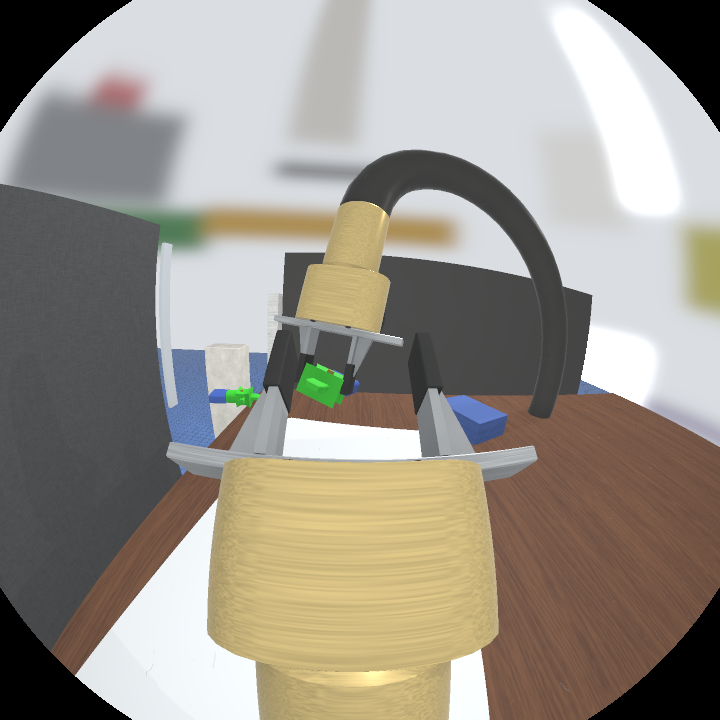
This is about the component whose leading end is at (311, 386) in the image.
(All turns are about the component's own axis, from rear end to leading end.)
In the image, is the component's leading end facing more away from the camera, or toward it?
toward
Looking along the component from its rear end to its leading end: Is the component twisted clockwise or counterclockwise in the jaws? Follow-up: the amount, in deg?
11° counterclockwise
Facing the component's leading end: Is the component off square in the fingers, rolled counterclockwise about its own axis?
no
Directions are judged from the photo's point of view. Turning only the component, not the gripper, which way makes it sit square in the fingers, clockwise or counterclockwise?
counterclockwise
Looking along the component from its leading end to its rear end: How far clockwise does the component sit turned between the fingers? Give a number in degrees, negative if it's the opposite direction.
+11
